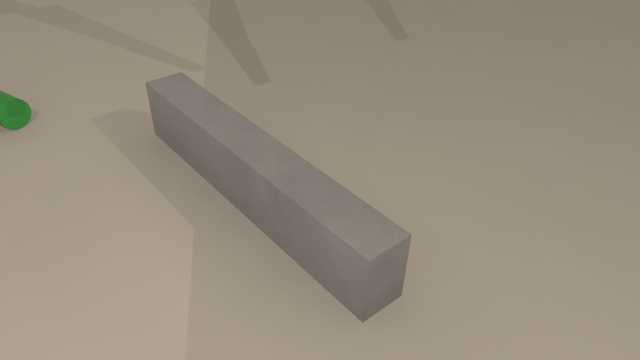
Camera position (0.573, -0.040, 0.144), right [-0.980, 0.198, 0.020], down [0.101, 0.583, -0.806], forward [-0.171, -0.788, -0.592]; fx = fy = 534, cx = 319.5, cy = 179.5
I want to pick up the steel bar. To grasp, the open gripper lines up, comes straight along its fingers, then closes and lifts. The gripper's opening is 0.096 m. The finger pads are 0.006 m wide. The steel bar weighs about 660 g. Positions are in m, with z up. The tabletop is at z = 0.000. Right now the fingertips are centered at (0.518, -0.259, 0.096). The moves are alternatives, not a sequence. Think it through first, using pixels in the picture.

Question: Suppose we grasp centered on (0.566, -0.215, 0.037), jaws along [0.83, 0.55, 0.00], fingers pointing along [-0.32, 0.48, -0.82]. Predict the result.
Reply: Open fingertips: (123, 187) and (327, 95)
Their height above the table: 0.037 m
Way in: clear.
Between the pads: nothing. They close 0.008 m short of it.
Answer: The fingers miss it, and close on air.

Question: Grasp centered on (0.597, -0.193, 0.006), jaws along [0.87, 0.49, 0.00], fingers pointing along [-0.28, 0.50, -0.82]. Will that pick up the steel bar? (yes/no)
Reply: Open fingertips: (33, 308) and (272, 194)
Their height above the table: 0.006 m
Way in: a finger hits the steel bar at (243, 128).
Answer: no

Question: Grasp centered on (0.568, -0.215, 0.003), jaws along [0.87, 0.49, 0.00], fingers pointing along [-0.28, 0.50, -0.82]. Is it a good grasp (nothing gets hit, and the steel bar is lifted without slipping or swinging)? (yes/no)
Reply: Open fingertips: (133, 256) and (328, 163)
Their height above the table: 0.003 m
Way in: clear.
The fingers overlap it by 0.033 m from their tips.
Width at the pads: 0.019 m
Once gripped, the pads press on it head-on.
Weight: about 660 g
Center of mass: (254, 172)
The pads can hold that.
Answer: yes
